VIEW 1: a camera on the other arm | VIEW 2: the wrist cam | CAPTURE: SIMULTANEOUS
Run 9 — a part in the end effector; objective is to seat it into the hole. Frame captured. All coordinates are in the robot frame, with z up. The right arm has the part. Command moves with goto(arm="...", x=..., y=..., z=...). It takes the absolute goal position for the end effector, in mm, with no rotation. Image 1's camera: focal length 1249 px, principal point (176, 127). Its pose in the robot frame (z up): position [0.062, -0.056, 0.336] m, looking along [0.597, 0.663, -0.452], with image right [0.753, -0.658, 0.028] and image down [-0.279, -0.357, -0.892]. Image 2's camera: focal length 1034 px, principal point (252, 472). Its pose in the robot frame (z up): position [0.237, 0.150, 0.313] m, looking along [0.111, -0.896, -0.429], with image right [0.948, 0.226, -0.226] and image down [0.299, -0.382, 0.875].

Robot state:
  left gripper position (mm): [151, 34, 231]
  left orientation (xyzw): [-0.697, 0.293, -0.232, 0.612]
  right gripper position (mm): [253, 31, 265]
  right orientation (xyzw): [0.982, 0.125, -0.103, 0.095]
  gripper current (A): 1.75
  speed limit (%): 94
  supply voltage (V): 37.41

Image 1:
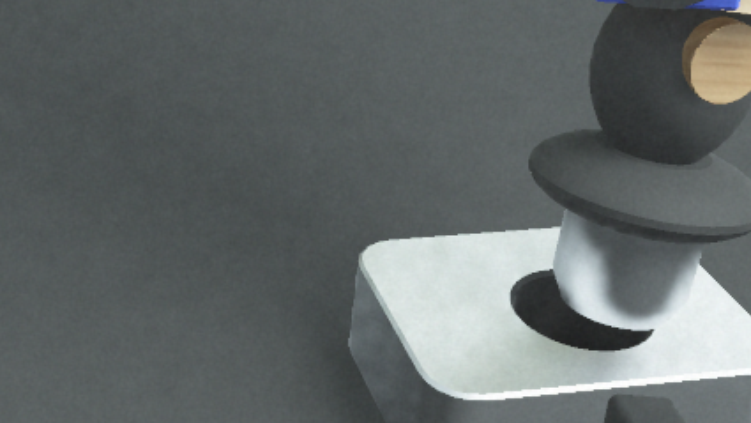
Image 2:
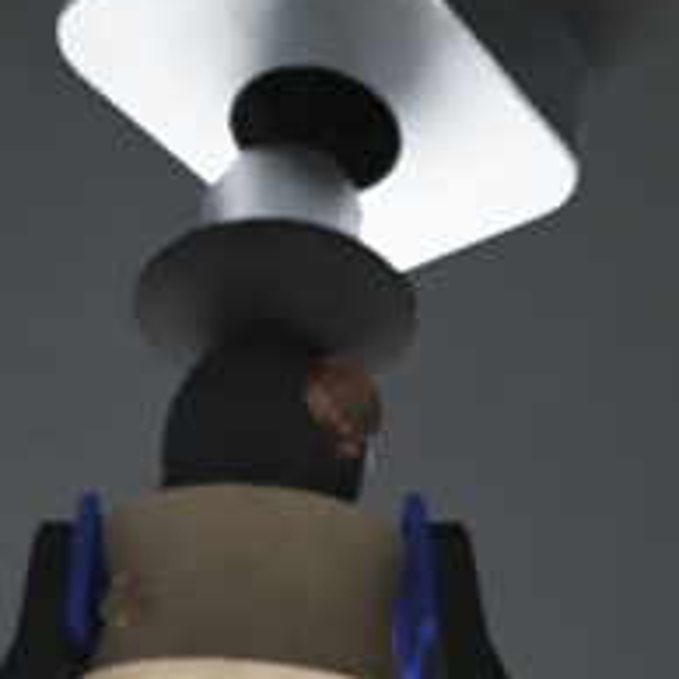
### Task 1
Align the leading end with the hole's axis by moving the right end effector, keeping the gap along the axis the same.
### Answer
goto(arm="right", x=255, y=38, z=265)
